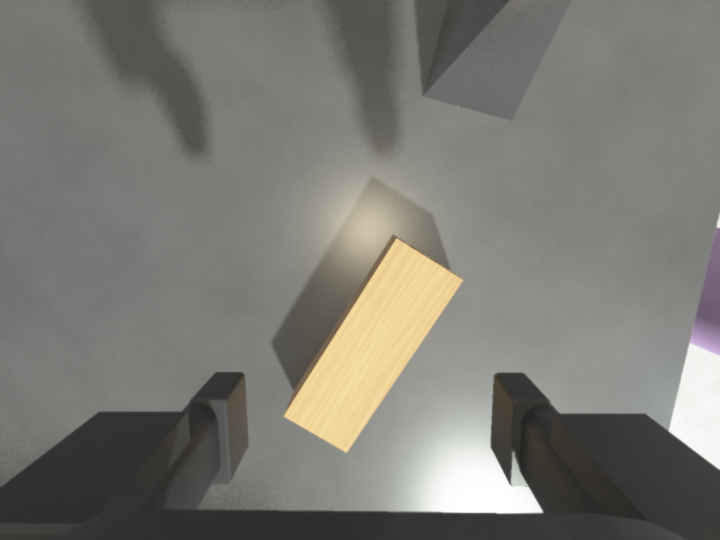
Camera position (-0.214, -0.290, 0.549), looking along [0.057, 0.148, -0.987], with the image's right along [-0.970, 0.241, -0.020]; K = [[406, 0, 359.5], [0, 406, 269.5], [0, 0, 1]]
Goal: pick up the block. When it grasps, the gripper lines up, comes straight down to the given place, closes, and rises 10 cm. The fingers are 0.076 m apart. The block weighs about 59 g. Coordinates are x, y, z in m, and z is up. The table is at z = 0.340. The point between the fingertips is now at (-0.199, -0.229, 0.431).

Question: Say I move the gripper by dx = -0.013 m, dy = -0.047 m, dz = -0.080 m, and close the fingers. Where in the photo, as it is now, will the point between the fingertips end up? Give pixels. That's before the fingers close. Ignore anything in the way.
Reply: (371, 234)

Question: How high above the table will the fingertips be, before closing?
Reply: 0.011 m

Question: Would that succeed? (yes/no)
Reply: no
